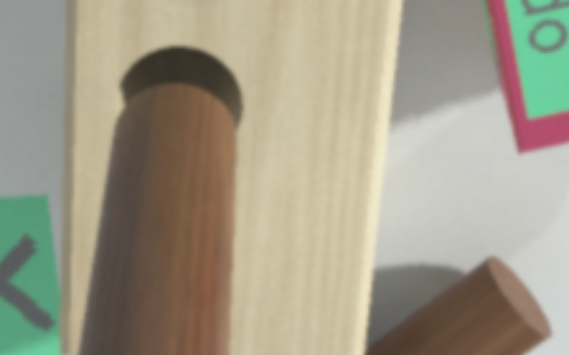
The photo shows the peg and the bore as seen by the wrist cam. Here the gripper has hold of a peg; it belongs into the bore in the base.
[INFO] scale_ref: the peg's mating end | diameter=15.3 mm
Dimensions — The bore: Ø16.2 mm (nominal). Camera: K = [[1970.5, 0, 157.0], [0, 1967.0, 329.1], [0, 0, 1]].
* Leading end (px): [175, 140]
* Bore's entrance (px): [179, 105]
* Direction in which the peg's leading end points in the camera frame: [0.05, -0.53, 0.85]
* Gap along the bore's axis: 11 mm
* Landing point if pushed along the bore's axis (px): [178, 105]
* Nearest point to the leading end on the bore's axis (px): [175, 140]
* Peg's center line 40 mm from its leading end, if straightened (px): [159, 297]
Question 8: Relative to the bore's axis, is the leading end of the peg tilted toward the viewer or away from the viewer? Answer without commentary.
Toward
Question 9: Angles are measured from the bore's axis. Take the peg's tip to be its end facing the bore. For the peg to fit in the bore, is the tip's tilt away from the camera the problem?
No
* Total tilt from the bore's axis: 2 degrees
